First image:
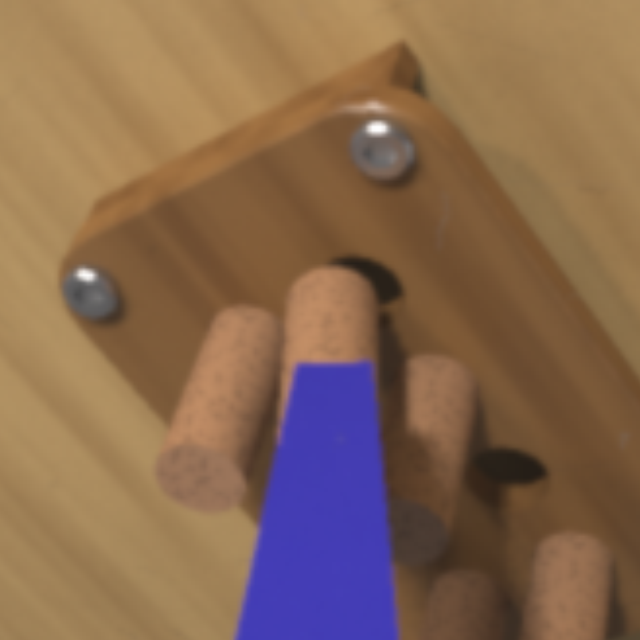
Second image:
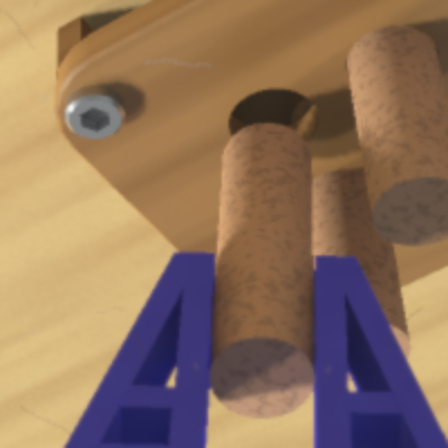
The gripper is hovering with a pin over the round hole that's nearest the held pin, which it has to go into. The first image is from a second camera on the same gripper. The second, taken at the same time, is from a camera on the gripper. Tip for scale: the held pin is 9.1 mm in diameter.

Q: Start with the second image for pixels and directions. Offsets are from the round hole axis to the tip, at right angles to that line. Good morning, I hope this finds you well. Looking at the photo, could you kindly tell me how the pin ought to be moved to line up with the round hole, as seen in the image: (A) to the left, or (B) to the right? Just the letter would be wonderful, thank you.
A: B

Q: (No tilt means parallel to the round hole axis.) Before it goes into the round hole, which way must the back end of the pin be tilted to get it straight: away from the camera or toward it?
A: The back end must be tilted 11° away from the camera.

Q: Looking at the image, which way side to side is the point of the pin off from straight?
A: Right

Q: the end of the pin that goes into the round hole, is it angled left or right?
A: right

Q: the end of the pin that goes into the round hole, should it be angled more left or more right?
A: left

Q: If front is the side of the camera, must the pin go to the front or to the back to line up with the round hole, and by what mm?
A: To the front, 2.0 mm.
